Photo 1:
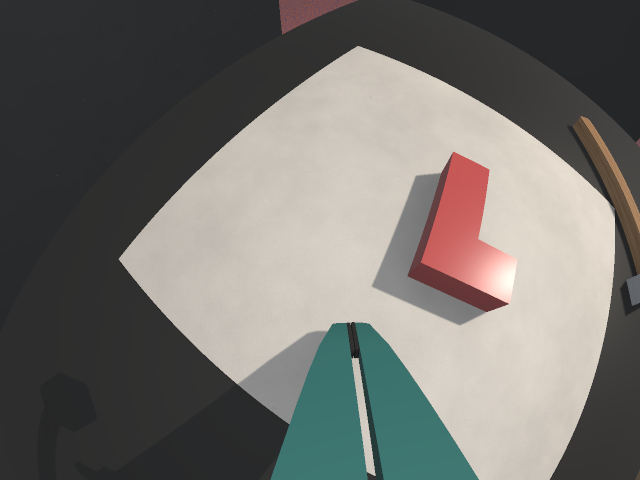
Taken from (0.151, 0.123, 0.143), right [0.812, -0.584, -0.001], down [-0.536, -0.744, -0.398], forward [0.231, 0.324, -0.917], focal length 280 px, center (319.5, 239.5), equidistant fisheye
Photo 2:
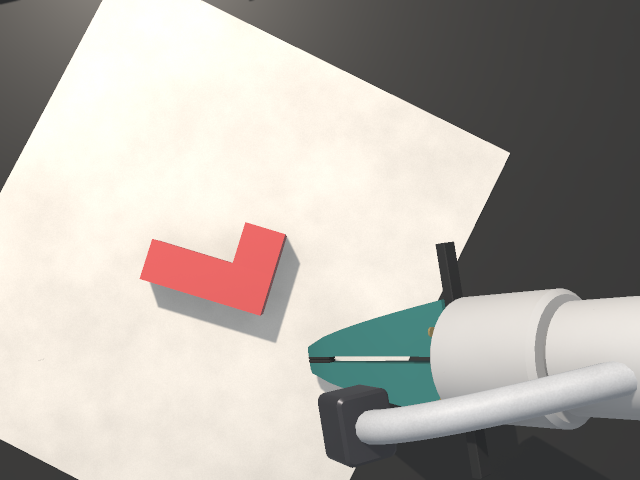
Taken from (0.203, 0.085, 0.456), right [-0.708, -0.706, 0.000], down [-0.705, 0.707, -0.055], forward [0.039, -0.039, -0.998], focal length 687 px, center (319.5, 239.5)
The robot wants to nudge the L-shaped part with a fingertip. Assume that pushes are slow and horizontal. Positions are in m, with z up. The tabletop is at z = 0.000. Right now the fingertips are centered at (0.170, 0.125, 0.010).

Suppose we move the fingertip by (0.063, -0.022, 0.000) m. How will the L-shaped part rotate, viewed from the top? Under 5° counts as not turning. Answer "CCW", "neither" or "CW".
CCW

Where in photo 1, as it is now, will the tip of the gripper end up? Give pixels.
(465, 283)
